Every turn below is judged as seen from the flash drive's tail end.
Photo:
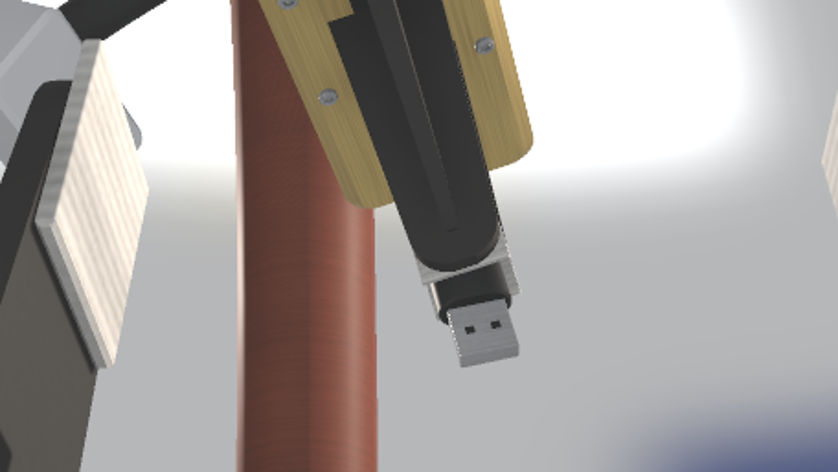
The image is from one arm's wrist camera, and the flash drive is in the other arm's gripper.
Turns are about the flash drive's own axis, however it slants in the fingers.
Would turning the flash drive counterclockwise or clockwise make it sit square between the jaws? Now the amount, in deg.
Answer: Clockwise, 10.2°
